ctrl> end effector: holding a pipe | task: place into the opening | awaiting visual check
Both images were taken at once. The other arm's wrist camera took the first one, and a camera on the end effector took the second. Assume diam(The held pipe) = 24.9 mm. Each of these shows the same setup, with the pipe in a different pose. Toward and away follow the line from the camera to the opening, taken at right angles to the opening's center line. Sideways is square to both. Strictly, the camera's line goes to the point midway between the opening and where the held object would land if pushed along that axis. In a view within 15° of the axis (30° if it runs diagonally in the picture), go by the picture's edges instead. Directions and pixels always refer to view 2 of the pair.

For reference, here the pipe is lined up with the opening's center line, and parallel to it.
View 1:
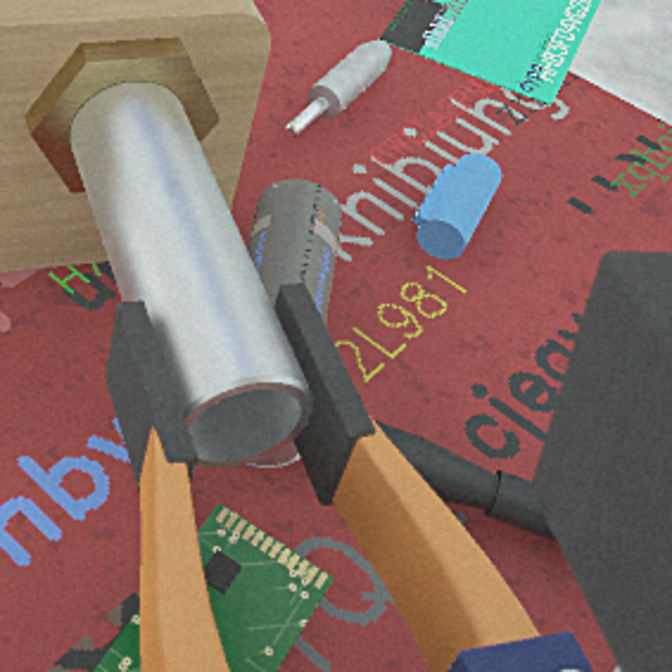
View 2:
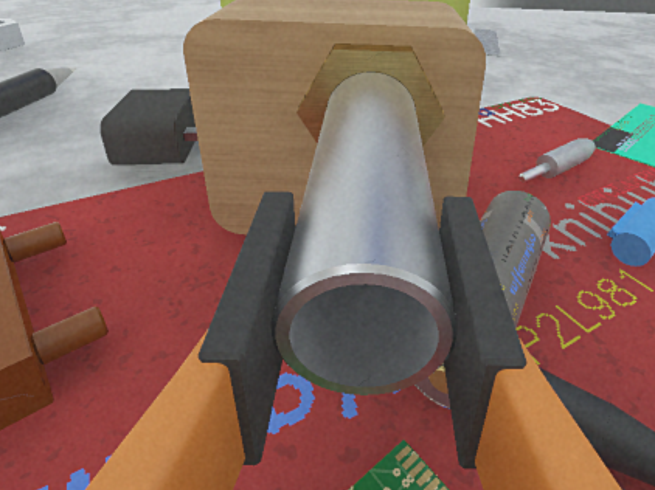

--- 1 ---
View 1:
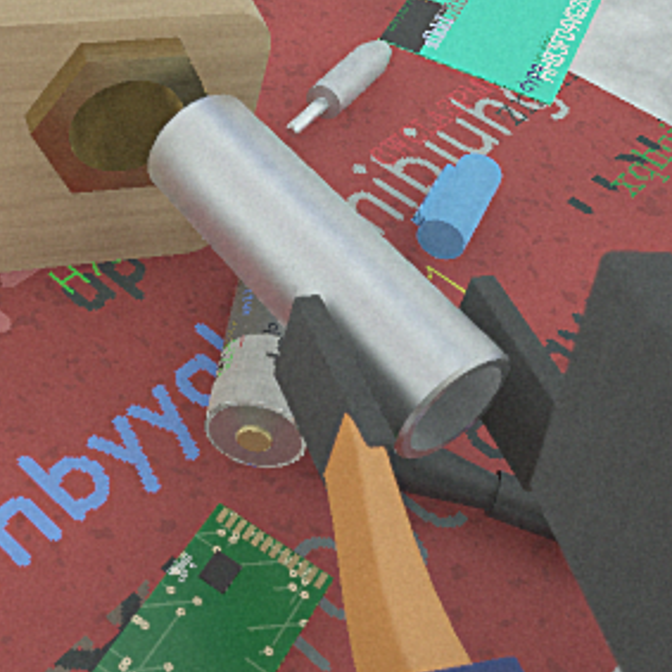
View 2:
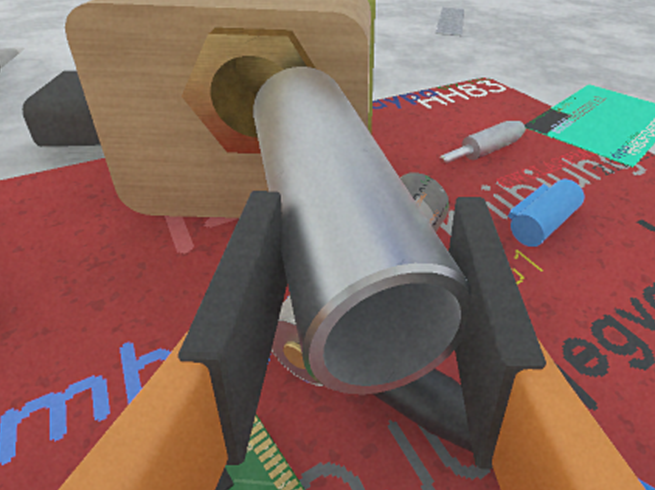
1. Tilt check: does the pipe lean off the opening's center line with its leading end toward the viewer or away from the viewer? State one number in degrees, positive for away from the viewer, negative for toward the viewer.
9
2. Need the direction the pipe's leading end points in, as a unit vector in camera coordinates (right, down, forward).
[-0.31, -0.49, 0.81]
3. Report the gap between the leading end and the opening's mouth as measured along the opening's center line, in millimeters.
6.6 mm

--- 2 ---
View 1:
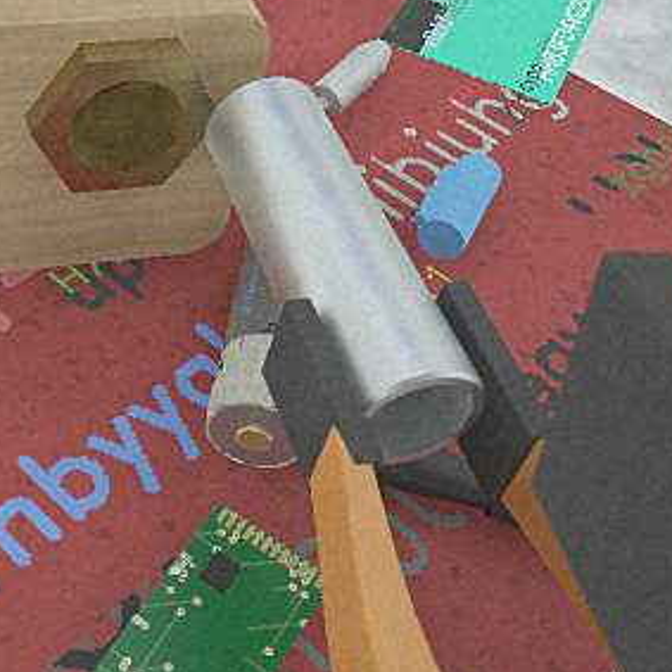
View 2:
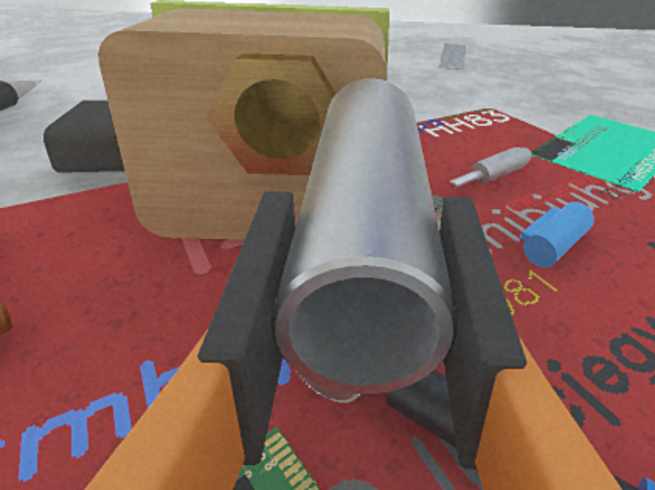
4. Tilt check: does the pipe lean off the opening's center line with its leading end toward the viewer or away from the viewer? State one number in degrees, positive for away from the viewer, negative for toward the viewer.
0
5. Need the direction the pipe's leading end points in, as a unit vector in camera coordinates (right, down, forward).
[-0.01, -0.45, 0.89]
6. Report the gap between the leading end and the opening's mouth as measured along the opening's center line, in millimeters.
5.8 mm
